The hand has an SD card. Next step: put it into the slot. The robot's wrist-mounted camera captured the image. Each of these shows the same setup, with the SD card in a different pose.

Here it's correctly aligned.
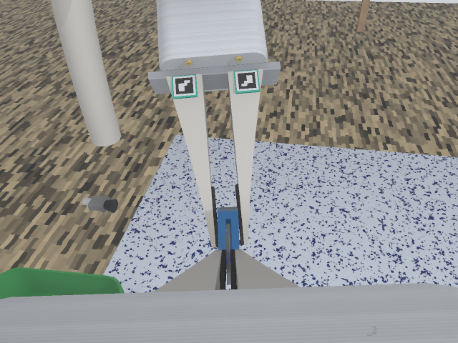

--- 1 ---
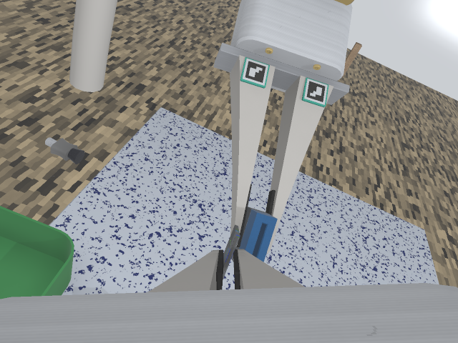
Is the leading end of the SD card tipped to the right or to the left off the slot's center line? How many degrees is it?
right, 9.7 degrees
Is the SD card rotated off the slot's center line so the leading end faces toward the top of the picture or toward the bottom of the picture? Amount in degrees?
down, 2.4 degrees
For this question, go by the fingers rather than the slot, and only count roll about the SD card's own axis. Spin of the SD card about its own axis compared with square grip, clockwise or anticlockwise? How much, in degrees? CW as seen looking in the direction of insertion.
clockwise, 23.2 degrees
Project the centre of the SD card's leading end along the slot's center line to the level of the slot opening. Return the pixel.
(228, 244)

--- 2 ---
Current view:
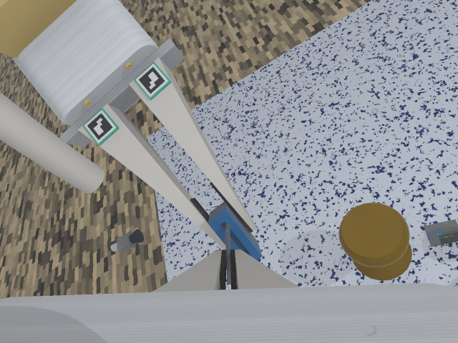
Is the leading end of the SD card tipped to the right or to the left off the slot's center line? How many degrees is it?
right, 0.4 degrees
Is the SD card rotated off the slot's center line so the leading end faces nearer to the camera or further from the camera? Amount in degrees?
further, 8.8 degrees
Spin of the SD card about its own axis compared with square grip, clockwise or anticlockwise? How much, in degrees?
0.0 degrees
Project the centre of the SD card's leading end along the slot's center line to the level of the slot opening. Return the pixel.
(228, 242)

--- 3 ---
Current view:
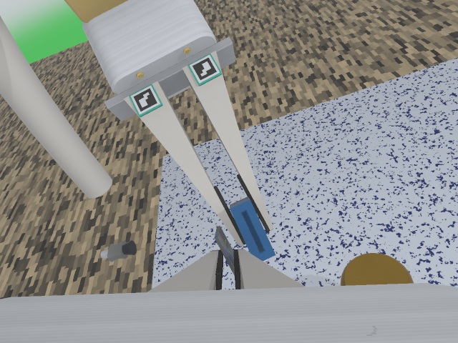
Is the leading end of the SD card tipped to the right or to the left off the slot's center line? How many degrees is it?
0.0 degrees
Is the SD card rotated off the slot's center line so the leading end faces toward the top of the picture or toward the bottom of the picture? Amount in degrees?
0.0 degrees
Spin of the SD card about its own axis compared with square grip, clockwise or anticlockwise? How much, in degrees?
anticlockwise, 26.0 degrees
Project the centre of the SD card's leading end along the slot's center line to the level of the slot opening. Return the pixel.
(228, 244)

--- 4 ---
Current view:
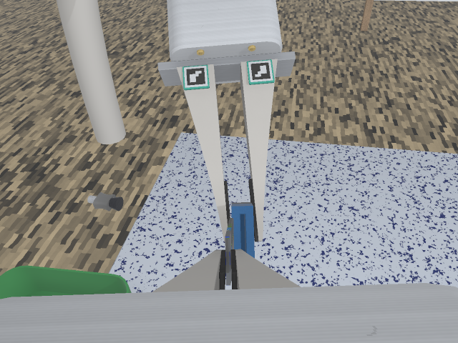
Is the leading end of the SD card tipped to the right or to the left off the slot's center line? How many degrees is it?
right, 3.5 degrees
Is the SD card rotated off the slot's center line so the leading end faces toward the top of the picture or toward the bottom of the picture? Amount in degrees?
up, 8.6 degrees
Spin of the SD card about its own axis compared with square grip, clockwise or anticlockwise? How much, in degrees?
clockwise, 0.4 degrees
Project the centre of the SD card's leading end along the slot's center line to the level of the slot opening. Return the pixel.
(232, 236)

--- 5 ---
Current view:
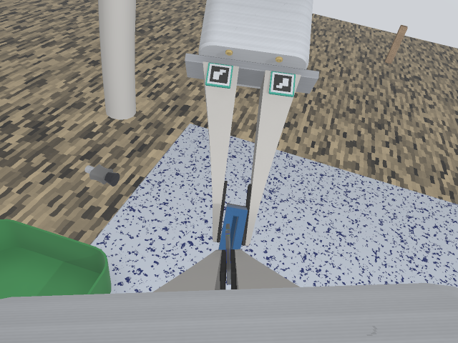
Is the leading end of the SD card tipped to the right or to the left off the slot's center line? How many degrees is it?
0.0 degrees
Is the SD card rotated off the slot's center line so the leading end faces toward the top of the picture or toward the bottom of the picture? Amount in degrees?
0.0 degrees
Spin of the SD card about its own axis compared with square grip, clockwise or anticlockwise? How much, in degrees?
0.0 degrees
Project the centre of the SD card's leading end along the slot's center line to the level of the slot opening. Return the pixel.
(228, 241)

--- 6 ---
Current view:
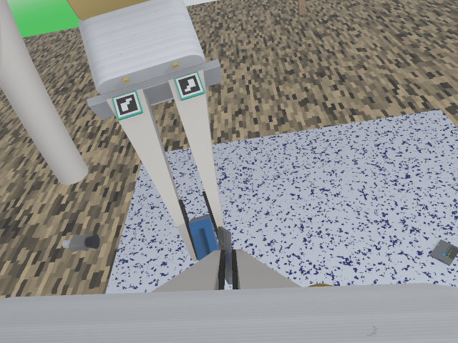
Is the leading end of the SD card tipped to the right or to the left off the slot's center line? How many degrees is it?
left, 6.6 degrees
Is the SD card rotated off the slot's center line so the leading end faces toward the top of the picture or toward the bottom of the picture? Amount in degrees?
down, 2.3 degrees
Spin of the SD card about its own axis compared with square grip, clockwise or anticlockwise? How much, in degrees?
anticlockwise, 0.3 degrees
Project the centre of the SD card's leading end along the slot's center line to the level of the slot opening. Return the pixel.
(219, 244)

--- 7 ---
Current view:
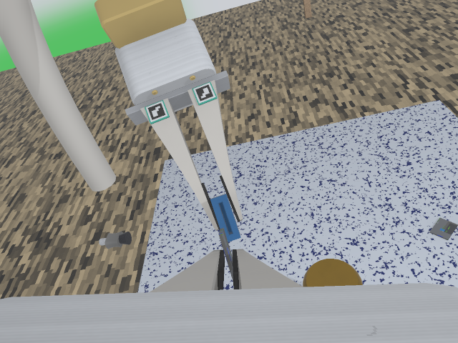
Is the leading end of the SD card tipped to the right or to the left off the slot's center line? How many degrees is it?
left, 0.1 degrees
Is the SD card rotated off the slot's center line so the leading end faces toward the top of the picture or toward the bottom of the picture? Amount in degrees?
down, 2.6 degrees
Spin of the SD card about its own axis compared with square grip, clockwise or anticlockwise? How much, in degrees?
anticlockwise, 15.5 degrees
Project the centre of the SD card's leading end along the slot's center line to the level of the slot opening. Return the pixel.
(228, 232)
